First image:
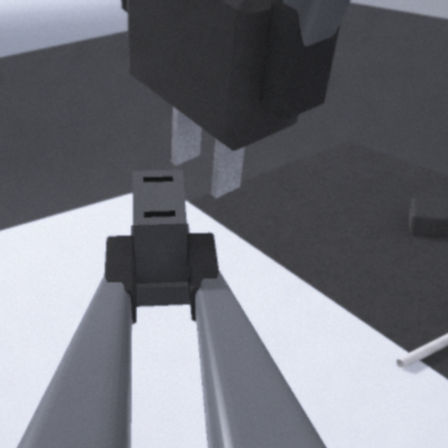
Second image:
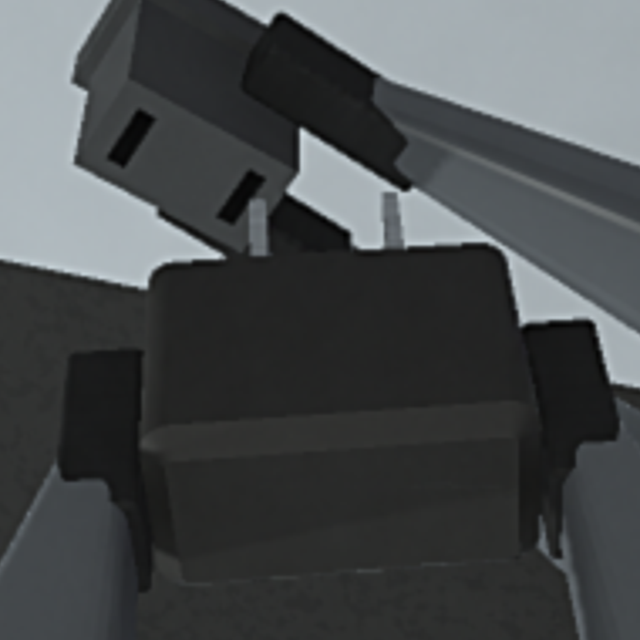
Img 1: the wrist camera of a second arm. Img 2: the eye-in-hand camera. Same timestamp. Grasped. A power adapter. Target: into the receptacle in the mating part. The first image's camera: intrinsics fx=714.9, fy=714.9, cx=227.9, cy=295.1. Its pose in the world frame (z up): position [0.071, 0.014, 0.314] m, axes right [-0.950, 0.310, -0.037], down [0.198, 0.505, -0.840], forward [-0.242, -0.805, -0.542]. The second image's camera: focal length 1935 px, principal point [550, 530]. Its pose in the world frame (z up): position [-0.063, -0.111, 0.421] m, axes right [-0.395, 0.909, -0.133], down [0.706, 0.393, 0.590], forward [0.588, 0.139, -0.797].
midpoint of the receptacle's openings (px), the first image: [158, 196]
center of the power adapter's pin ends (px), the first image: [205, 175]
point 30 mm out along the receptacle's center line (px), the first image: [153, 73]
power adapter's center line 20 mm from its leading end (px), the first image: [211, 87]
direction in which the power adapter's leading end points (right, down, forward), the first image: [-0.08, 0.68, 0.73]
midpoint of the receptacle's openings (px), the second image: [186, 168]
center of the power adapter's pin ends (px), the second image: [325, 221]
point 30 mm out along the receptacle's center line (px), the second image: [167, 341]
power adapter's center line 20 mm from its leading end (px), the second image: [334, 338]
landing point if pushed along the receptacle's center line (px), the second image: [326, 151]
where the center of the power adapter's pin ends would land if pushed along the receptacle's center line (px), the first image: [204, 225]

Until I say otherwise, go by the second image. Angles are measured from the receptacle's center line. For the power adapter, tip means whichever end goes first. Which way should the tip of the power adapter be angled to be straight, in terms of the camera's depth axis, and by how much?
Toward the camera, 2°

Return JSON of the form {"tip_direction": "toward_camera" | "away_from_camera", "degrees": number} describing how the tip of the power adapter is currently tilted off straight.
{"tip_direction": "away_from_camera", "degrees": 2}

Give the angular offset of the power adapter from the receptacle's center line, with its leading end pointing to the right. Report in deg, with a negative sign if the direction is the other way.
-3

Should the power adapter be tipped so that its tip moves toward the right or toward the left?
Its tip should move toward the right.

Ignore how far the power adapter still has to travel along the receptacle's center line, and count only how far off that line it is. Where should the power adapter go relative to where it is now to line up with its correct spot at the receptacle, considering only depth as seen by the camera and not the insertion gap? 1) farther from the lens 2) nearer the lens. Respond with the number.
1

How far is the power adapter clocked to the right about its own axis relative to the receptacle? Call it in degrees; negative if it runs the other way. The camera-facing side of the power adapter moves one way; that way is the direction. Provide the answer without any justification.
-35

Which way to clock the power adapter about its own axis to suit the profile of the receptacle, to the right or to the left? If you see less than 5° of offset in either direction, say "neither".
right

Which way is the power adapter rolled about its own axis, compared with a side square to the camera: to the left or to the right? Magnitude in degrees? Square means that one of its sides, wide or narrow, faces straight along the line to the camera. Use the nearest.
0°

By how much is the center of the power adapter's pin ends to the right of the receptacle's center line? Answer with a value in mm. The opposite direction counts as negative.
14.0
